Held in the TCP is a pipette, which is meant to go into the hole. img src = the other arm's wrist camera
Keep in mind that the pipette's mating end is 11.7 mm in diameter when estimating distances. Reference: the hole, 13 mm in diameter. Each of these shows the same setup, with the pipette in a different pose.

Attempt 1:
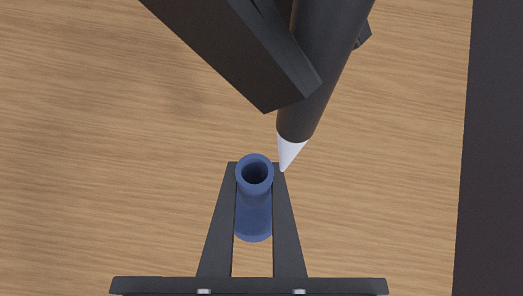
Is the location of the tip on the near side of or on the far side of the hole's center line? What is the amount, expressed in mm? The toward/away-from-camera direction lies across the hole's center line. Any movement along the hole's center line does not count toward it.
far side, 3 mm
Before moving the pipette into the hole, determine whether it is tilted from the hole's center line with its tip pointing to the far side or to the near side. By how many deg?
far side, 2.4°
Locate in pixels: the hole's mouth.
[254, 171]
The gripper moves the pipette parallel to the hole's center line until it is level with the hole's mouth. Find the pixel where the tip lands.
[282, 169]

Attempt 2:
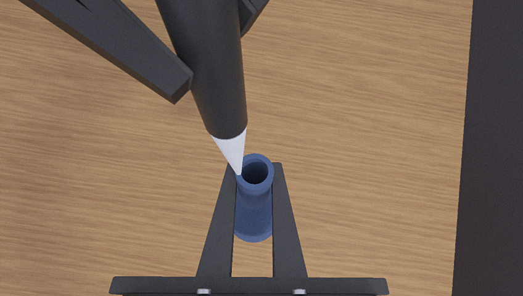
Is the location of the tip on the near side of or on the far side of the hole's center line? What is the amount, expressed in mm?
near side, 2 mm
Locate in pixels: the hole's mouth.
[254, 171]
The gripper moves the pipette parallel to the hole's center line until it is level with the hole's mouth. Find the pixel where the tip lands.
[239, 177]

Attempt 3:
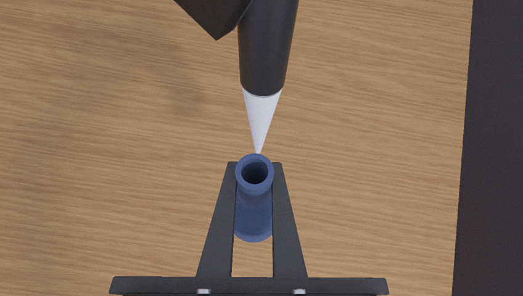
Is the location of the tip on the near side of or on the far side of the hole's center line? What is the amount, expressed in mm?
far side, 4 mm
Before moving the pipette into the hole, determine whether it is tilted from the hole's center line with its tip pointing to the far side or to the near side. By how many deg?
near side, 2.2°
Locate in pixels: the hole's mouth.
[254, 171]
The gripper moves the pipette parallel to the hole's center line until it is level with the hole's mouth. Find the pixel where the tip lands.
[257, 163]

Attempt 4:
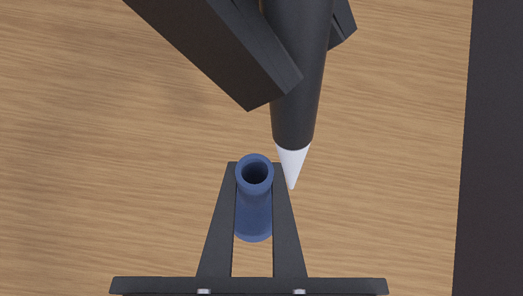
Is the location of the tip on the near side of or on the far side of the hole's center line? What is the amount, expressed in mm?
near side, 4 mm
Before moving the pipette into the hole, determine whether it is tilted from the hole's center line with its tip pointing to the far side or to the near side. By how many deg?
near side, 3.4°
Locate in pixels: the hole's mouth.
[254, 171]
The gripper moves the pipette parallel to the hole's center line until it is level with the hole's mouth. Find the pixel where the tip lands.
[290, 188]

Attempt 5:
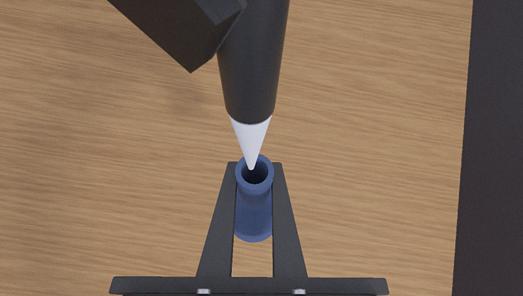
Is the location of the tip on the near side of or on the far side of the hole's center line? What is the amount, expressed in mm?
near side, 4 mm
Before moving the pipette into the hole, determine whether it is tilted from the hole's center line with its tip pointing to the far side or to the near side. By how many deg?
0.0°
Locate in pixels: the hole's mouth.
[254, 171]
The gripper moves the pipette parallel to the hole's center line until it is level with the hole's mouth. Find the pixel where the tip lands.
[251, 179]

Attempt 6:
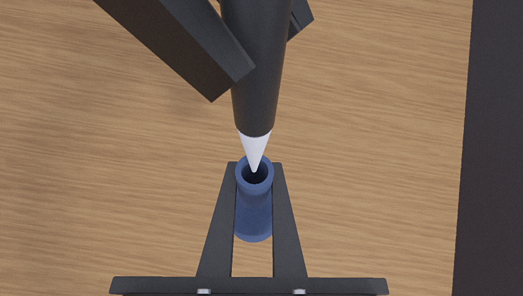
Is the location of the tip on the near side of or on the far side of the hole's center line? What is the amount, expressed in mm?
0 mm
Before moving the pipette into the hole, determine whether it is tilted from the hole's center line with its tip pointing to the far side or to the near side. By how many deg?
0.0°
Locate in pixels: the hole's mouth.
[254, 171]
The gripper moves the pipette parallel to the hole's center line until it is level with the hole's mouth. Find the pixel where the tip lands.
[254, 171]

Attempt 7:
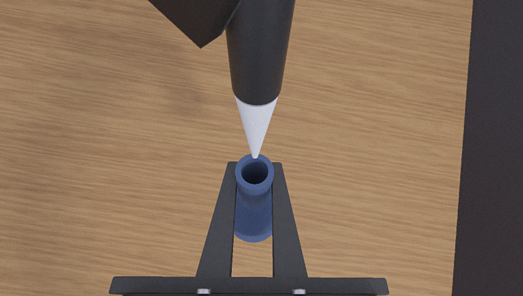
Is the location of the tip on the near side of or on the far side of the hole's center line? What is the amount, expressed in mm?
0 mm
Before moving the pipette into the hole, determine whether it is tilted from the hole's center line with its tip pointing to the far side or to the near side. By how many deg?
0.0°
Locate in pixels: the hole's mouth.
[254, 171]
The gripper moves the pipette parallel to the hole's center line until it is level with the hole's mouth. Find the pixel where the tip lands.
[254, 171]

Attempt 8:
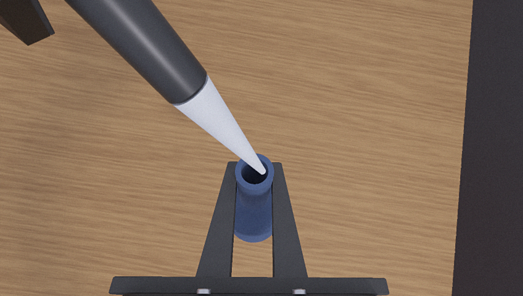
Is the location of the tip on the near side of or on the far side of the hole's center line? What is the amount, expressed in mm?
near side, 8 mm
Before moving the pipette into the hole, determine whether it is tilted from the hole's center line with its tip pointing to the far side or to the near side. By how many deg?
near side, 12.7°
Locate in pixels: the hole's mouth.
[254, 171]
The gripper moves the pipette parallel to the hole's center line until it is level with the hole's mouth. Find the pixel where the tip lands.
[261, 188]
